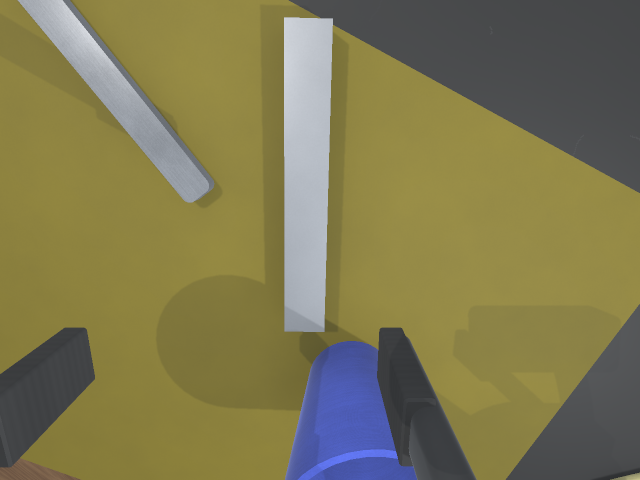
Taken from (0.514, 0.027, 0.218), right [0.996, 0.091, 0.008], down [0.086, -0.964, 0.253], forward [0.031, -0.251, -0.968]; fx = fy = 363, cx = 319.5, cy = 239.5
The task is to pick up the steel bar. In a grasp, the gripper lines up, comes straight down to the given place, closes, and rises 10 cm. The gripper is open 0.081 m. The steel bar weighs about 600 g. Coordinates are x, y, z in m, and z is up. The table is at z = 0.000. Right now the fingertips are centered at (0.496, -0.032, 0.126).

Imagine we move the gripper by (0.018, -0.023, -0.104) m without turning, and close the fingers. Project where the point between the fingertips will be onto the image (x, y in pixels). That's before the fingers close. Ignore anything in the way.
(305, 290)

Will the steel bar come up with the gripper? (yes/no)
no

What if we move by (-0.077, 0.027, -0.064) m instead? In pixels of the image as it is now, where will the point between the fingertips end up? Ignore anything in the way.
(90, 201)

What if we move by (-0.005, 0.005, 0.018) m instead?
(196, 376)
